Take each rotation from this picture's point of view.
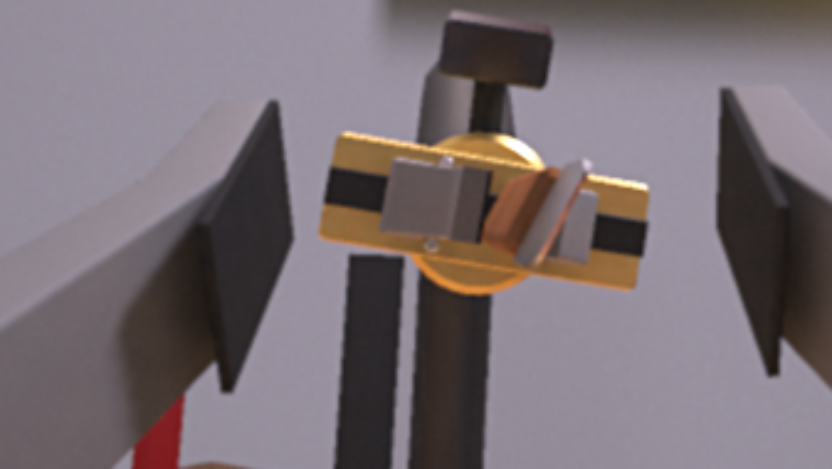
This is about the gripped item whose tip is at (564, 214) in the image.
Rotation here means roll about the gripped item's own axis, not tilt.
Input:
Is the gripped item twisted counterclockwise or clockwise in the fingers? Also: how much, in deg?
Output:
19 degrees clockwise
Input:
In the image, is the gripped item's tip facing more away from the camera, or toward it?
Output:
toward
